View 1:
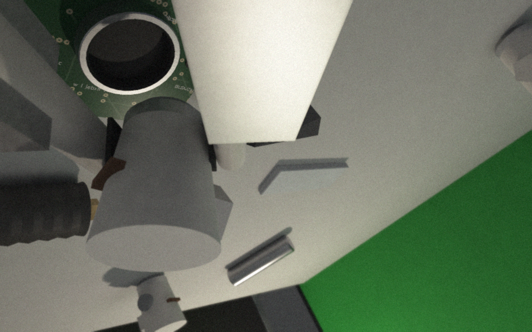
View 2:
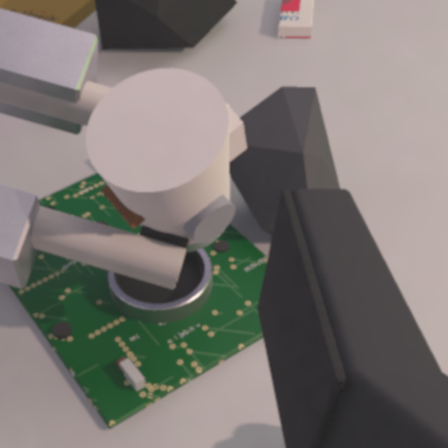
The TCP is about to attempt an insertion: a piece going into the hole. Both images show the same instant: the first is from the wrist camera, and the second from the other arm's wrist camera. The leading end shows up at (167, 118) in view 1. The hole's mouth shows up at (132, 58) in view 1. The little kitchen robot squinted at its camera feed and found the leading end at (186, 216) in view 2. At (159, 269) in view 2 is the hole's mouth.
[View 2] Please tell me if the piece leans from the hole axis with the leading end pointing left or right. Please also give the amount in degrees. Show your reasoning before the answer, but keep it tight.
Leading end at (186, 216)
50 mm back along its center line: (157, 132)
If it were straight, that would be at (180, 84)
The difference has a component of 27.4 px left
At about 3.66 px/mm, that's 27.4 / 3.66 = 7.5 mm
Its tail end leans asin(7.5 / 50) = 9° that way, so its leading end points right
So: 9° right
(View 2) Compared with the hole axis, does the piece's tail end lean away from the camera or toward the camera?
toward
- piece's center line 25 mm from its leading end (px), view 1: (162, 175)
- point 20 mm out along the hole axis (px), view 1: (148, 93)
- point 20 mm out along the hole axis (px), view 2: (155, 229)
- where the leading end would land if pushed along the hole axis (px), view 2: (189, 267)
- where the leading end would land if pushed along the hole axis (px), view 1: (148, 75)
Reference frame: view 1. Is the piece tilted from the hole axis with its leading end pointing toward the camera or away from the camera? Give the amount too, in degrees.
3° away
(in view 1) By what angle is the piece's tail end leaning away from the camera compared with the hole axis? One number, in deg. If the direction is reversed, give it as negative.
-3
